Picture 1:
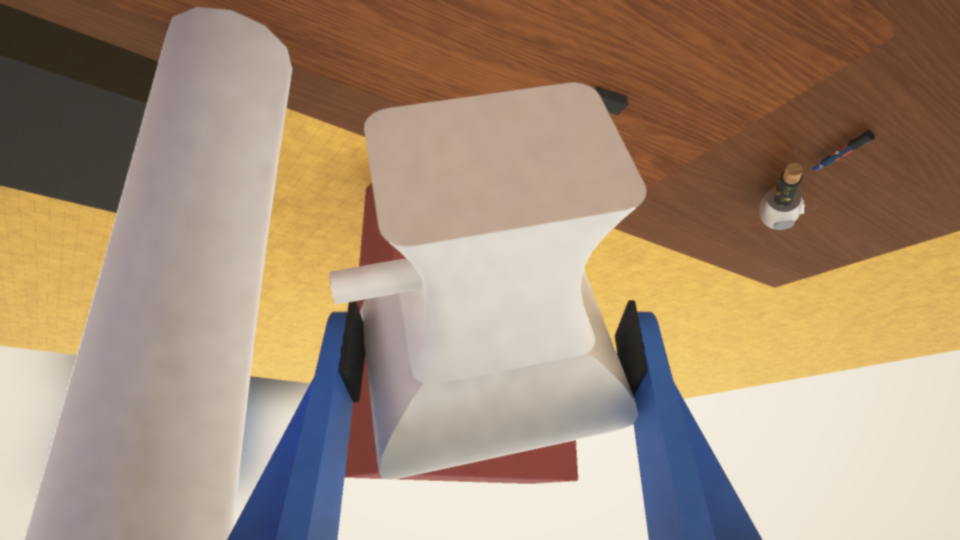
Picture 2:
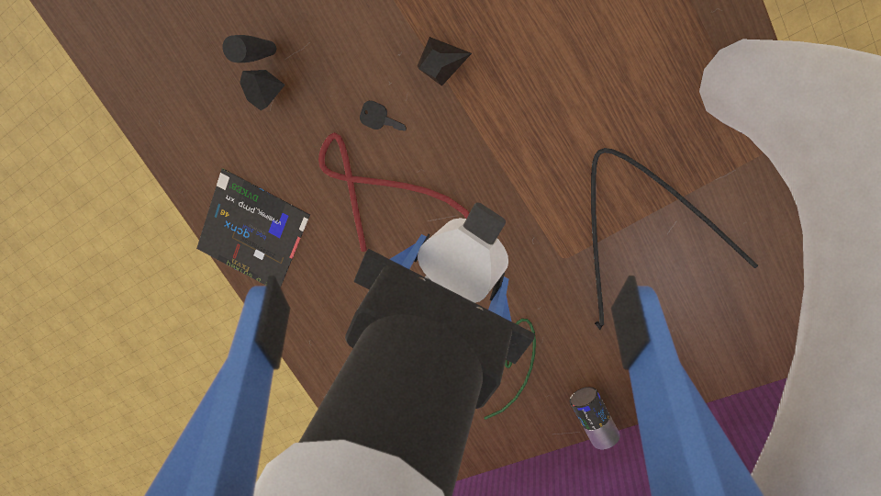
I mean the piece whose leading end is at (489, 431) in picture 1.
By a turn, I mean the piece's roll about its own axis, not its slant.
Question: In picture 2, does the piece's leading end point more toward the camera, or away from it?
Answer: toward
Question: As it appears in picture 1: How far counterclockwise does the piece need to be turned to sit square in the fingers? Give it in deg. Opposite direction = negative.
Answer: -12.2
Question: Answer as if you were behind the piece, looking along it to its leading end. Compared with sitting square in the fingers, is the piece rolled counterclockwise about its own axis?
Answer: yes
